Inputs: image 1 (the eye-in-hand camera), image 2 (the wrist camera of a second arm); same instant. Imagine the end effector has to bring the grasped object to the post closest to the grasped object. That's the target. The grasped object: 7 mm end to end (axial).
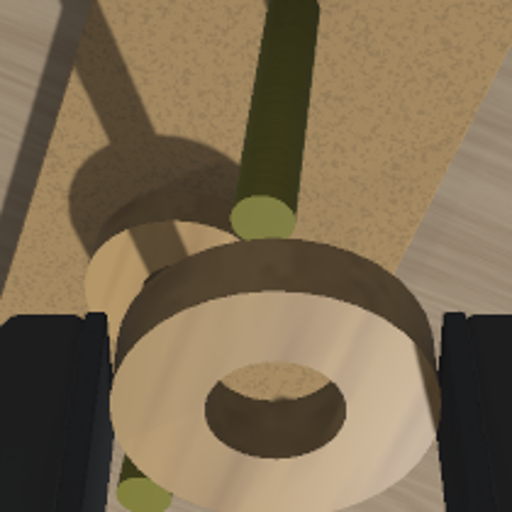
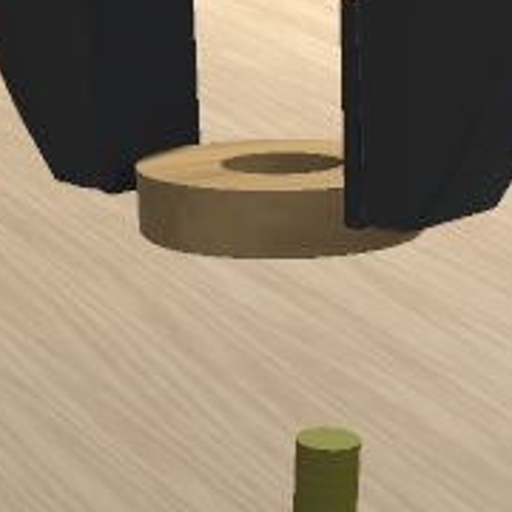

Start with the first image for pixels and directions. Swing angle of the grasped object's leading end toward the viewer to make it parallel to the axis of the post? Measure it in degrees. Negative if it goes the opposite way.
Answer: 0.0
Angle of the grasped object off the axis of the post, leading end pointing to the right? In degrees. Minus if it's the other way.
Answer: -5.4
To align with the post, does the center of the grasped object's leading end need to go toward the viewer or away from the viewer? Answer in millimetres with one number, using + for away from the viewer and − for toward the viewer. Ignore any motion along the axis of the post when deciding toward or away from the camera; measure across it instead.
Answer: 5.3
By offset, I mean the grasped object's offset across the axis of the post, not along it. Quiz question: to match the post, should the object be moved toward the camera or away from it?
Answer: Away from it
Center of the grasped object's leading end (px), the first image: (275, 353)
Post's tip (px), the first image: (263, 220)
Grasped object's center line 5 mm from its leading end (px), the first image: (275, 394)
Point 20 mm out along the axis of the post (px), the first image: (243, 353)
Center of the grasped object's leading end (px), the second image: (283, 229)
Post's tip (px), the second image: (328, 438)
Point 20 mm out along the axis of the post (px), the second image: (336, 267)
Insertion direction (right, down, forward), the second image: [-0.07, 0.88, 0.48]
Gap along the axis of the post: 24.4 mm
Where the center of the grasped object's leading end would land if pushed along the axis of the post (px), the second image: (276, 441)
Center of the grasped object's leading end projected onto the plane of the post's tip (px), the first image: (295, 189)
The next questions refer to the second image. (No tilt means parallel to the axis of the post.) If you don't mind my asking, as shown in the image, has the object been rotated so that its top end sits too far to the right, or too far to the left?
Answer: Its top end sits 3.9° too far to the left.
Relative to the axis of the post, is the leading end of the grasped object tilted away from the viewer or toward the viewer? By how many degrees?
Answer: Toward, 3.7°
